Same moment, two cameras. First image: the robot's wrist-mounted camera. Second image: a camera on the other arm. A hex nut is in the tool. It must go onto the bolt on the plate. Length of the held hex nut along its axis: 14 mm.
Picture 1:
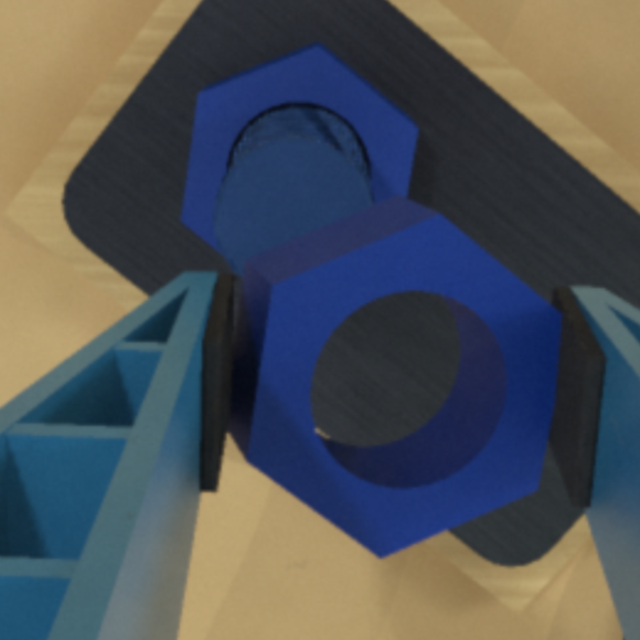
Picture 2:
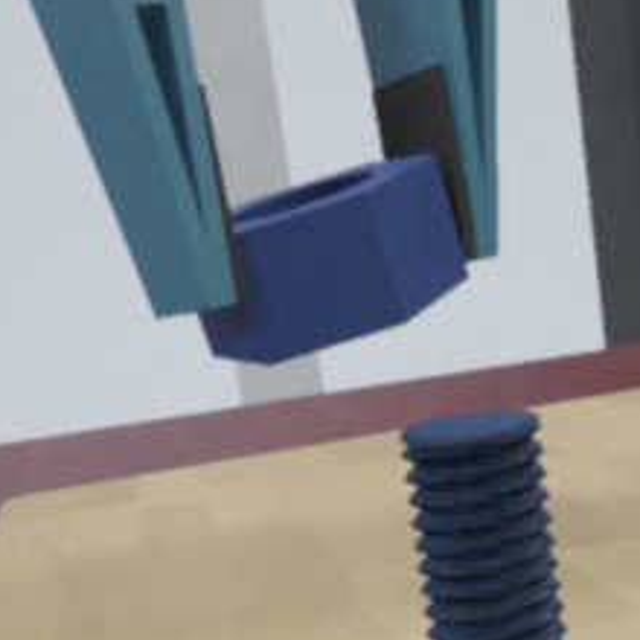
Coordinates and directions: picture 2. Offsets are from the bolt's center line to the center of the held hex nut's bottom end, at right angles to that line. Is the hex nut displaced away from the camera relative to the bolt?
Yes
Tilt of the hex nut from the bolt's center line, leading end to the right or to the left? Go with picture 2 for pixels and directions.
Right
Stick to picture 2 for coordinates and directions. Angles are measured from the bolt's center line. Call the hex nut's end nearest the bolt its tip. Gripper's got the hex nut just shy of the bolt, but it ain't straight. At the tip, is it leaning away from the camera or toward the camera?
Away
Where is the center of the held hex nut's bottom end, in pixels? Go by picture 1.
[370, 356]
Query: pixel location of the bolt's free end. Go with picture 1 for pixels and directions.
[293, 218]
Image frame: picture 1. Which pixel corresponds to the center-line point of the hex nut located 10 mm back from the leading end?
[398, 381]
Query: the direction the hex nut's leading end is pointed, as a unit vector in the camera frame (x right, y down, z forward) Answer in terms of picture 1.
[-0.19, -0.27, 0.94]
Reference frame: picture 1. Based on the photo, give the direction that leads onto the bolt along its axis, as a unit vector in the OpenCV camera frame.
[0.02, -0.29, 0.96]
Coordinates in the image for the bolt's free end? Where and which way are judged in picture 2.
[468, 422]
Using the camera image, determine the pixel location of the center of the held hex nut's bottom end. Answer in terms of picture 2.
[340, 319]
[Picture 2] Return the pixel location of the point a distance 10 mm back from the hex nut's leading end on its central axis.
[311, 230]
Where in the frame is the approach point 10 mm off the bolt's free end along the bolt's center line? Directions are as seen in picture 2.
[456, 329]
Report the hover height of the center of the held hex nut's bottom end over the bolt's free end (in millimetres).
12.6
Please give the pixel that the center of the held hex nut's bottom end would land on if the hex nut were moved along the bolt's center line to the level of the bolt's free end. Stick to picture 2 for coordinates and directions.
[357, 432]
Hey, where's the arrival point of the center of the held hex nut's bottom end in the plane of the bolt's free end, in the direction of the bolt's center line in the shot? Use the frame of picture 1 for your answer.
[367, 328]
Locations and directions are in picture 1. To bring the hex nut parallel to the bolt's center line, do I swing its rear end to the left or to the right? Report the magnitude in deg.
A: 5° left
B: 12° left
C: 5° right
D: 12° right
B
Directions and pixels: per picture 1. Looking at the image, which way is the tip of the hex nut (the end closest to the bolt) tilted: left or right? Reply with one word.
left
